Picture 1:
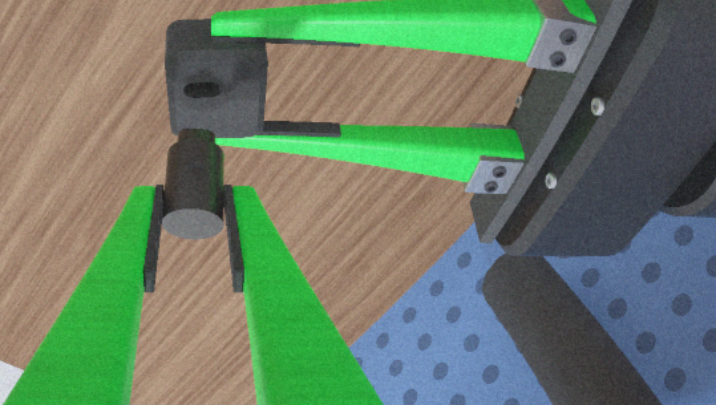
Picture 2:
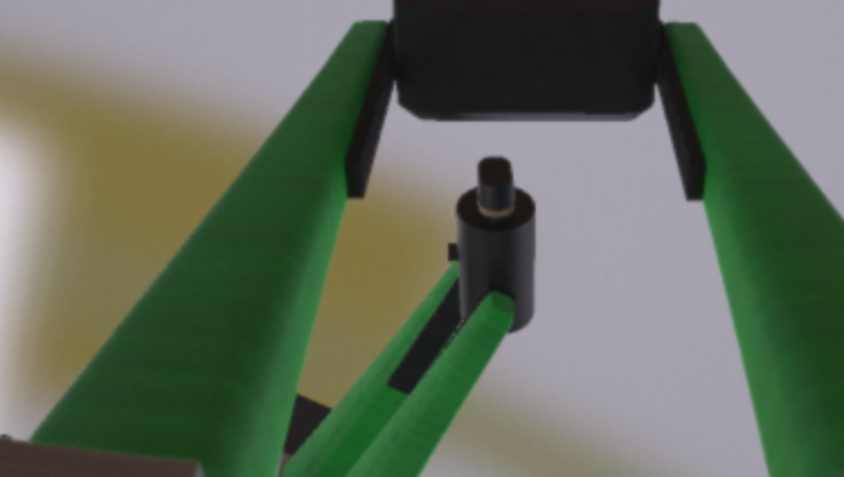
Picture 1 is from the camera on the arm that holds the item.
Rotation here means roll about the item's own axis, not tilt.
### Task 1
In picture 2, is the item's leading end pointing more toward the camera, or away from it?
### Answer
toward

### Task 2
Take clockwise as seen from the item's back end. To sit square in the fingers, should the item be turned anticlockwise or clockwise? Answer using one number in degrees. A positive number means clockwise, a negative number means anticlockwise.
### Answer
-4

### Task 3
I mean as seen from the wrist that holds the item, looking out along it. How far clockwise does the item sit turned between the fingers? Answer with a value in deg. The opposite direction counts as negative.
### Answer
+4

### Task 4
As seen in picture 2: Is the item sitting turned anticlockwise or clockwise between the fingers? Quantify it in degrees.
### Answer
anticlockwise, 4°
